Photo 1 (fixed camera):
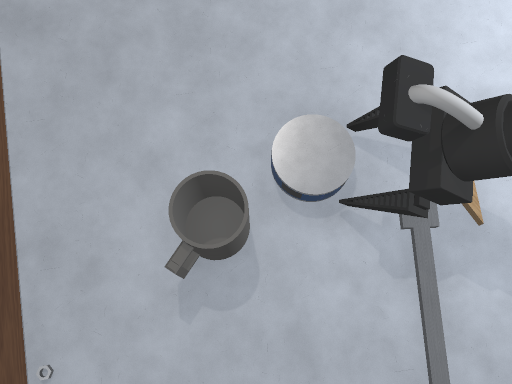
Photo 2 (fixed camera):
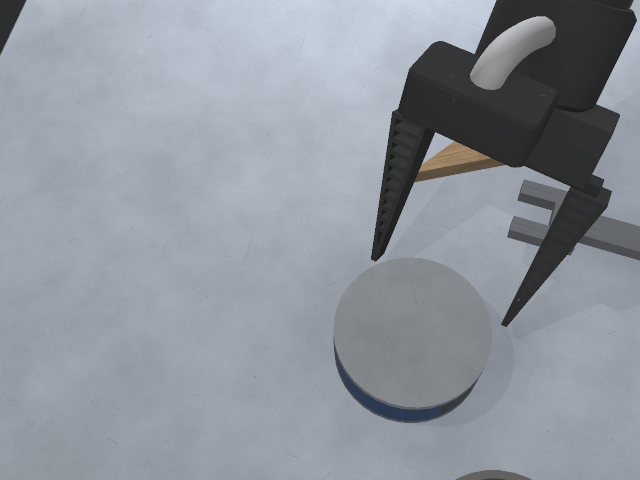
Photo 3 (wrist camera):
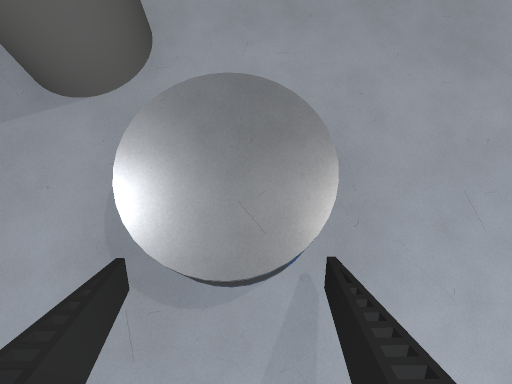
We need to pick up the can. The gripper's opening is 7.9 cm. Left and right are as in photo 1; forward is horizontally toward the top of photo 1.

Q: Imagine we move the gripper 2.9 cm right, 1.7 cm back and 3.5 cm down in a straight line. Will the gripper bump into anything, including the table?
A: Yes.
